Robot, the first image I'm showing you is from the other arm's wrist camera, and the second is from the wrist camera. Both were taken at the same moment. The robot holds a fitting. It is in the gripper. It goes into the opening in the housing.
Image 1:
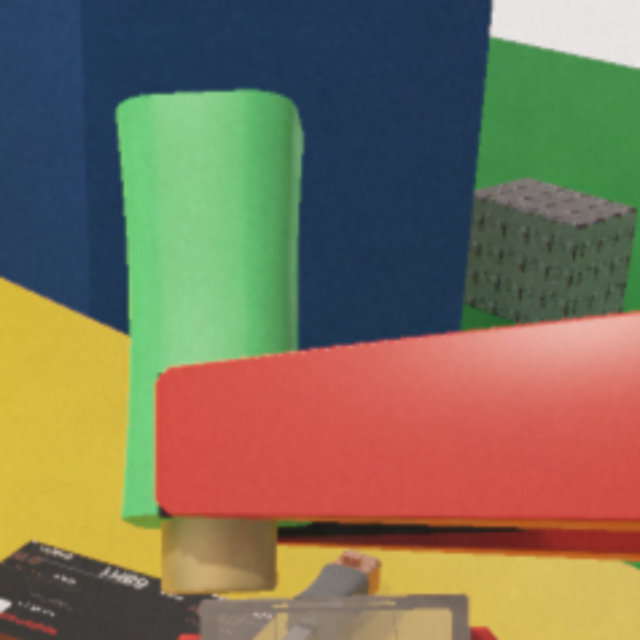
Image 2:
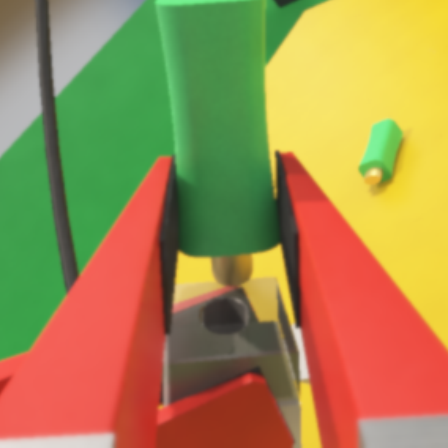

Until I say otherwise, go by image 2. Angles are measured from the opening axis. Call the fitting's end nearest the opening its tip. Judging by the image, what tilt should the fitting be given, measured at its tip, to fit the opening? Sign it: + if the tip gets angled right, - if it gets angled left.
-2.1°
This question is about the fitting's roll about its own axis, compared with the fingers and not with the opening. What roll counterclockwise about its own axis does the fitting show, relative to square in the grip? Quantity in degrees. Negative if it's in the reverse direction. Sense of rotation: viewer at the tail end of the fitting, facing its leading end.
0.0
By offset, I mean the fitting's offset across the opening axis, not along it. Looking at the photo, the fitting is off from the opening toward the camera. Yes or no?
No
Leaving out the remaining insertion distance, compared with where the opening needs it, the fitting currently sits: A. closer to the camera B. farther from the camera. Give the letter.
B
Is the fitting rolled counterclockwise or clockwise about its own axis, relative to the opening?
clockwise
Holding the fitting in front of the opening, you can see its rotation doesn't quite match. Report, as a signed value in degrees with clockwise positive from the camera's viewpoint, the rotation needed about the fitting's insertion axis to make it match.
-3.8 degrees
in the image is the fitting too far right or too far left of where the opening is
too far right
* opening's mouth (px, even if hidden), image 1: (334, 604)
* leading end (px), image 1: (219, 591)
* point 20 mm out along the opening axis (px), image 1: (329, 414)
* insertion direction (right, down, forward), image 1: [0.03, 0.99, -0.12]
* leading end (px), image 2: (232, 271)
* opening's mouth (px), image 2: (224, 314)
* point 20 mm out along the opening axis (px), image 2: (219, 201)
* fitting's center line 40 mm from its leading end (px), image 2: (215, 55)
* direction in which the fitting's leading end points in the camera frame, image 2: [0.07, 0.97, 0.22]
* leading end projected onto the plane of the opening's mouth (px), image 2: (233, 281)
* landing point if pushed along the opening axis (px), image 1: (220, 609)
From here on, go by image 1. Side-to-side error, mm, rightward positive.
-12 mm
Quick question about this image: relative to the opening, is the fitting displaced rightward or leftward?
It's displaced leftward.
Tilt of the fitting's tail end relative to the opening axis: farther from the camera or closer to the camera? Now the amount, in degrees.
closer, 2.1°
